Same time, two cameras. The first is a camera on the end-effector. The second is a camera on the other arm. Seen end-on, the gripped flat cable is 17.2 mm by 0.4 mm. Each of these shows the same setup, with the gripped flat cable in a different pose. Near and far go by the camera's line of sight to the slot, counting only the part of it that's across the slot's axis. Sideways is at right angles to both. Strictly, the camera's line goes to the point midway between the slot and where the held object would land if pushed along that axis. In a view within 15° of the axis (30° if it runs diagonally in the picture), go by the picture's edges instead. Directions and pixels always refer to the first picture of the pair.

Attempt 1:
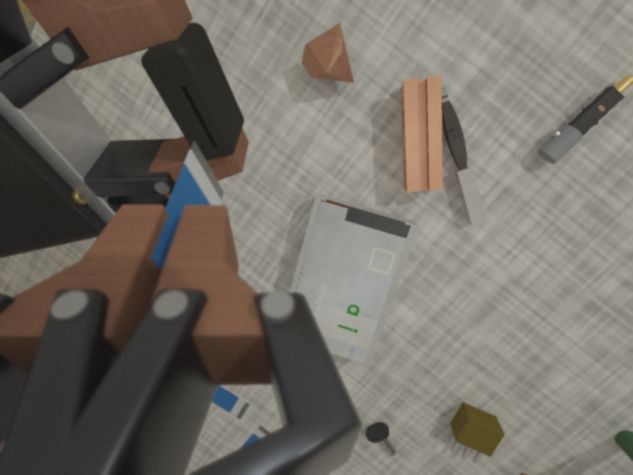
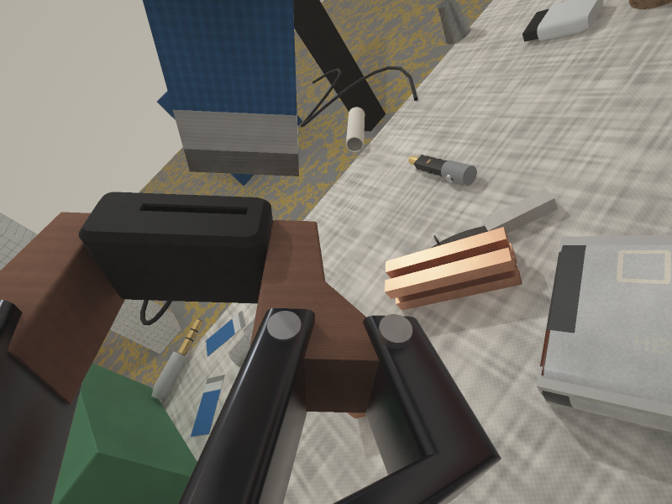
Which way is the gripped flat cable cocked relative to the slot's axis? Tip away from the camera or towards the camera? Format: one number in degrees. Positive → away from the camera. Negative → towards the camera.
2

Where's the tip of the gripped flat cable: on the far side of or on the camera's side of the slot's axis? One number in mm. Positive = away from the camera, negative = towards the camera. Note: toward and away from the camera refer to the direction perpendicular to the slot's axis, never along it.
6.9

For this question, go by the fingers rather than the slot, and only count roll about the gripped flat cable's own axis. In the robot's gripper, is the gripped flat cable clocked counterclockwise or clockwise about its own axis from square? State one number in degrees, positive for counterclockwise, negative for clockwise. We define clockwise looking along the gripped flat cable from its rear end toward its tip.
16

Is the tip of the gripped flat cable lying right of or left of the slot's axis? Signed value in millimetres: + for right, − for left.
7.0

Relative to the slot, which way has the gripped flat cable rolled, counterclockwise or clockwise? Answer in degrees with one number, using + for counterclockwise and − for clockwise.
0

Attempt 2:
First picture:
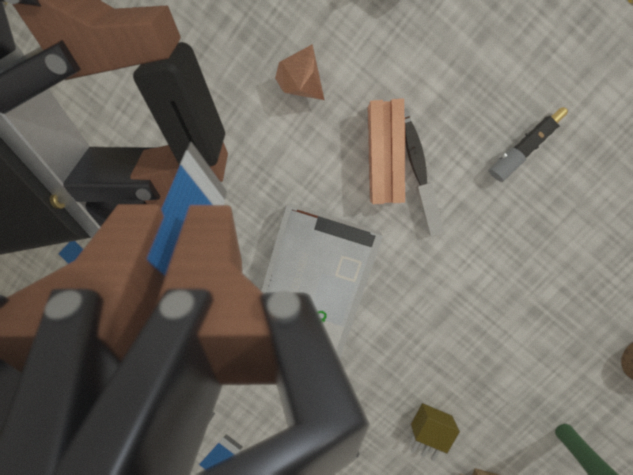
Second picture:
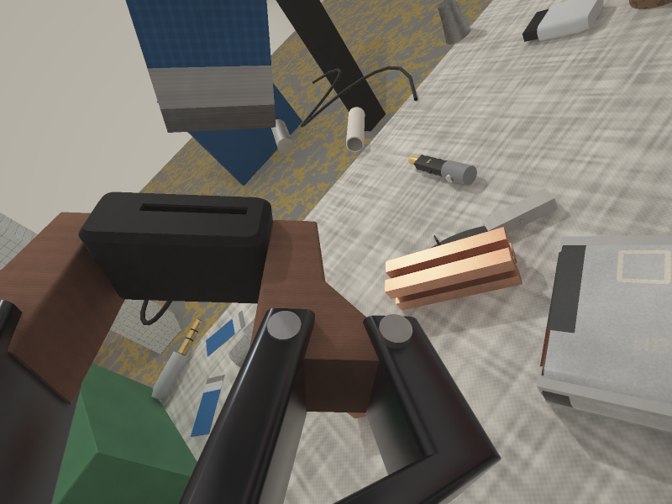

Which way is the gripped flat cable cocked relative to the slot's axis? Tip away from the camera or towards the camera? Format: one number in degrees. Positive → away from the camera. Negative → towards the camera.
-1

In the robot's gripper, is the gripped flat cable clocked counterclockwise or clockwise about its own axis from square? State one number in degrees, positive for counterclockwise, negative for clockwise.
22

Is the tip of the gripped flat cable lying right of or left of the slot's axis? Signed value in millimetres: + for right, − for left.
8.8

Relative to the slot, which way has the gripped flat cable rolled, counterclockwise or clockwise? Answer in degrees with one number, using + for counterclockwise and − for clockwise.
11

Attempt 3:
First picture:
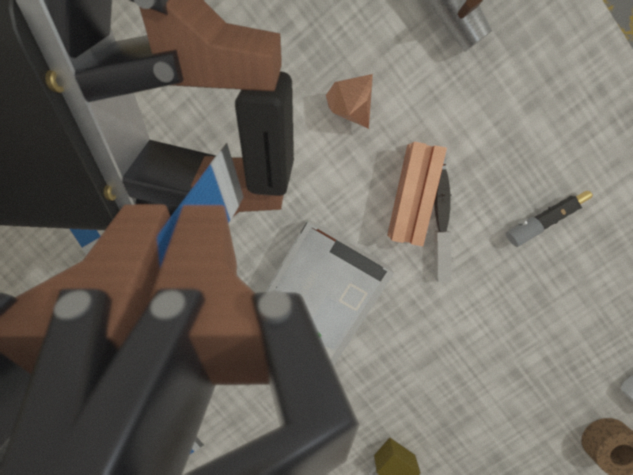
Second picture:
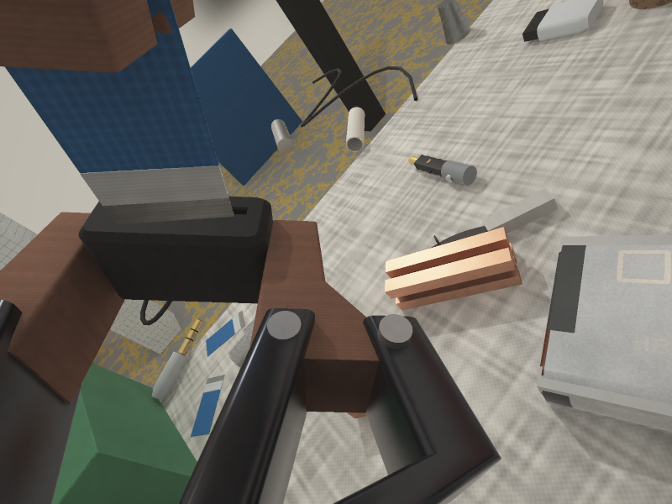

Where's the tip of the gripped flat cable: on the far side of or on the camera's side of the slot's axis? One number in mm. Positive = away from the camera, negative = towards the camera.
3.4

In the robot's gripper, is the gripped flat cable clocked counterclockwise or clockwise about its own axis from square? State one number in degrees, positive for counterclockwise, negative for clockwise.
7

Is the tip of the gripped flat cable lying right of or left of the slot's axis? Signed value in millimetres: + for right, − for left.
-7.2

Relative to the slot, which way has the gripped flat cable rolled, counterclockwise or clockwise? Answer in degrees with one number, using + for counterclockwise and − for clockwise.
7

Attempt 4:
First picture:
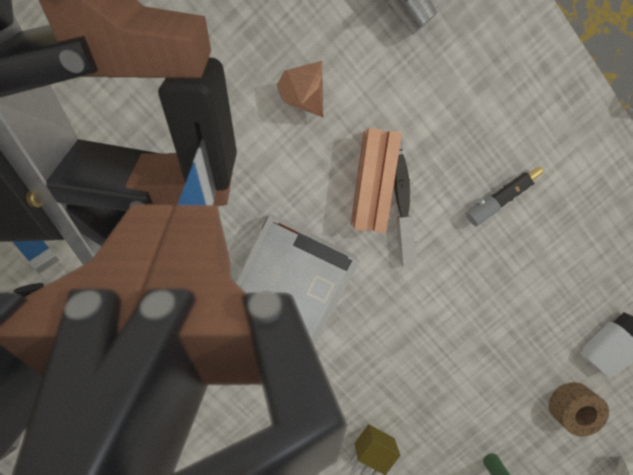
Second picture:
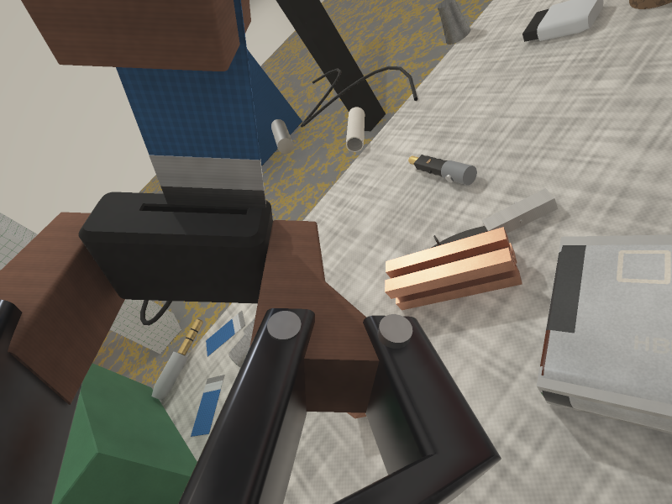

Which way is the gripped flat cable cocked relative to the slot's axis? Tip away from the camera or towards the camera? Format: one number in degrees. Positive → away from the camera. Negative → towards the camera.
0

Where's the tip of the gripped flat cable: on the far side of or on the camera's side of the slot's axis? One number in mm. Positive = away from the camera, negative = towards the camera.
3.0

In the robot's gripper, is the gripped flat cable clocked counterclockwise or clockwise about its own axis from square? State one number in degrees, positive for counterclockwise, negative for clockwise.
0

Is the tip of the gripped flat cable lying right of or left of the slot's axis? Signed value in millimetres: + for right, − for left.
2.4

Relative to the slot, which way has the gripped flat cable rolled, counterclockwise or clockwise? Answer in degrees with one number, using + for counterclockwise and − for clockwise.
0

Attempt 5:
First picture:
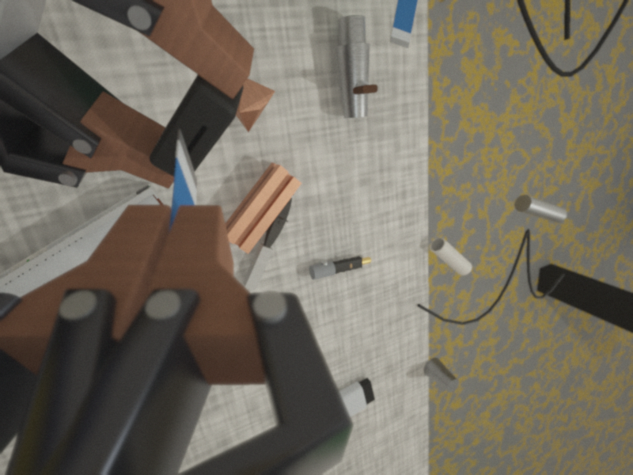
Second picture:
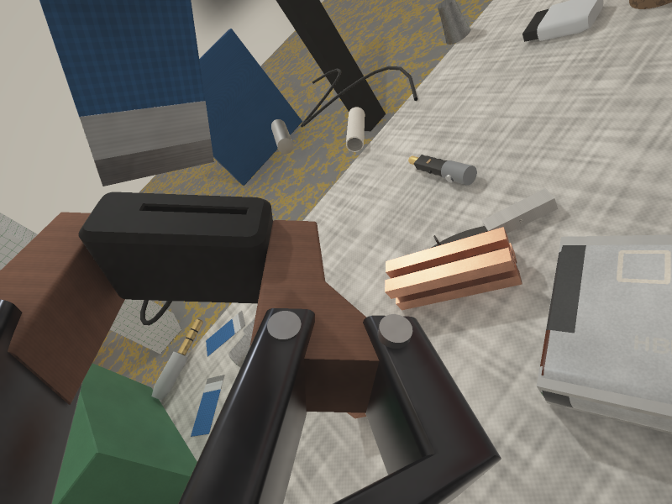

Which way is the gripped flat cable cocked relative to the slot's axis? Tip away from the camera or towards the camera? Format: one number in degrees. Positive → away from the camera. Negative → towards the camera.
-3

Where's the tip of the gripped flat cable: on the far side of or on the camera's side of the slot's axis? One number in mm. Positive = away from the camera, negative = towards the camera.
-3.3

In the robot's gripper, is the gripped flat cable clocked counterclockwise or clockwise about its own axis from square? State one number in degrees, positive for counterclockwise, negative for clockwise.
-1

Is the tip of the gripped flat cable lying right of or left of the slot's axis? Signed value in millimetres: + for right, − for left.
0.5

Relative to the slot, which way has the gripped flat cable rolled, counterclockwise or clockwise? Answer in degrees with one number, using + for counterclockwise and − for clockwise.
40

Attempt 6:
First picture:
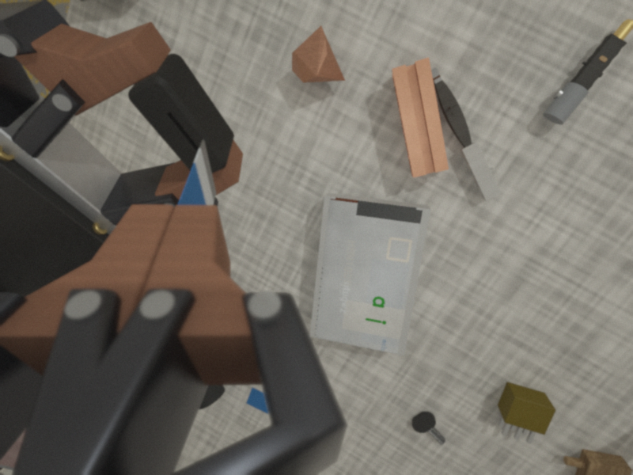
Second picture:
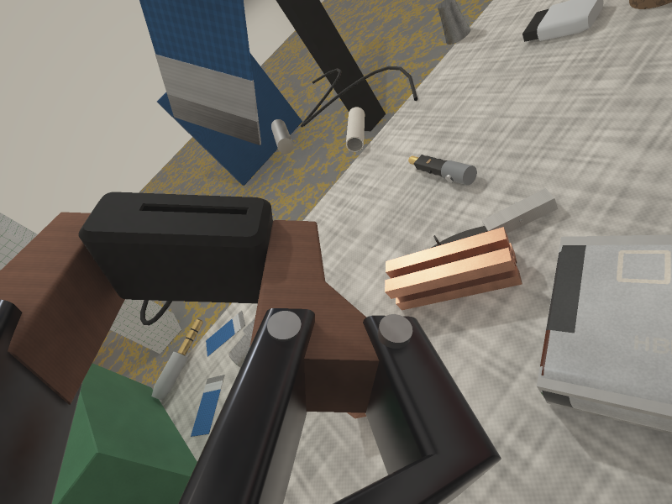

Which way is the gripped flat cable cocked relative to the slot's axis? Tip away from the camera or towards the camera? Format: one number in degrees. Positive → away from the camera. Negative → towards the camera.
0

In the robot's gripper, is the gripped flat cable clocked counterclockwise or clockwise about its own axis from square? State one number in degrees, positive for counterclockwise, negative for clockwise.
0

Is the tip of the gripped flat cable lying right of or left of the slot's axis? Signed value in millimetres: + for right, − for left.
7.5

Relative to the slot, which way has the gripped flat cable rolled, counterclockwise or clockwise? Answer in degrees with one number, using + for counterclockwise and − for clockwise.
-26
